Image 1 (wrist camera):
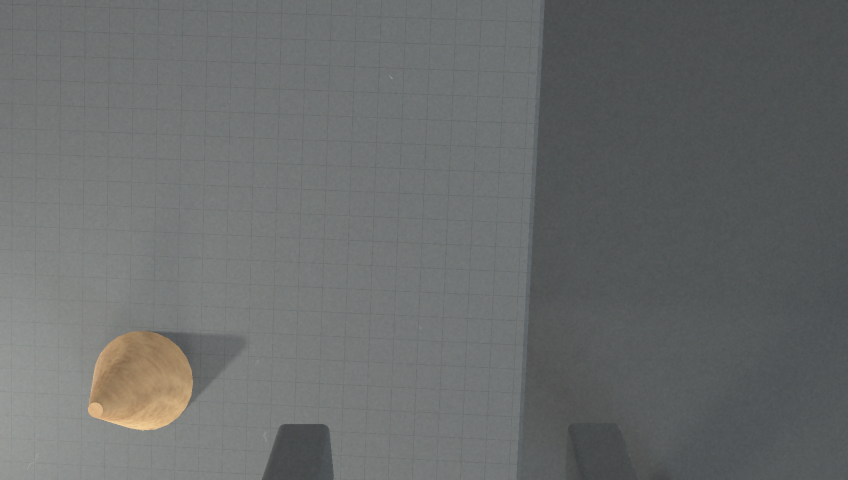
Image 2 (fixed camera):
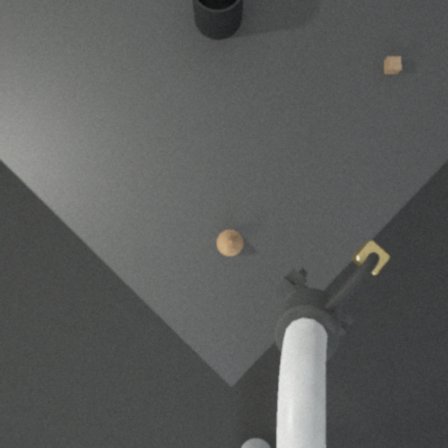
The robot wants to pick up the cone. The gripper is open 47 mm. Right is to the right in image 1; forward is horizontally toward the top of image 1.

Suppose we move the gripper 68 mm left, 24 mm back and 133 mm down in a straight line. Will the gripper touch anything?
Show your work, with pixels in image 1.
Path of the gripper's tip: (448, 451) to (275, 385)
Height above the table: 158 mm to 25 mm
Nothing is in the way.
Answer: No.
